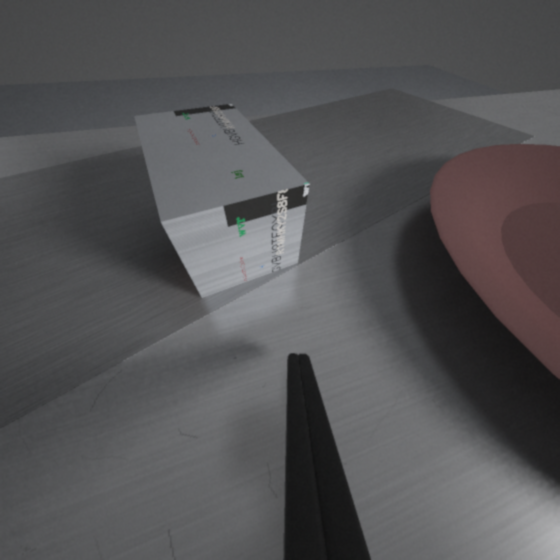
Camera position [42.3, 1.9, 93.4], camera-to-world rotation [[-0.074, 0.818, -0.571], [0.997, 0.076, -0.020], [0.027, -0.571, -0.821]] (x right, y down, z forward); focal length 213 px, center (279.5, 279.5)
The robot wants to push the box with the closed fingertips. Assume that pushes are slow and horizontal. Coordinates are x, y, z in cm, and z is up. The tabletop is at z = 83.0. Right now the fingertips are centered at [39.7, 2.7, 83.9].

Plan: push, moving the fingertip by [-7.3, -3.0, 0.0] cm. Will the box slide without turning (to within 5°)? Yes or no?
No

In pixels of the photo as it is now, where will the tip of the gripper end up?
[253, 233]

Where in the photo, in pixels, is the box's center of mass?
[218, 191]

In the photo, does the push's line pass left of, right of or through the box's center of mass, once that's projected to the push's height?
Right of it
